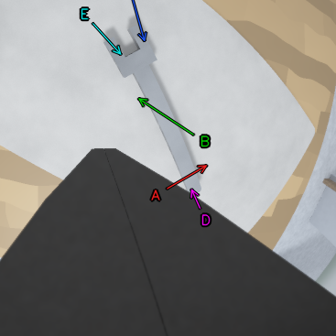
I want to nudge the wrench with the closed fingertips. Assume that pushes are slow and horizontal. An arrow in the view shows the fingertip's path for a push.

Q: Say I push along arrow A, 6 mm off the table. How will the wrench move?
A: It slides, and turns counterclockwise by about 20° (seen from above).
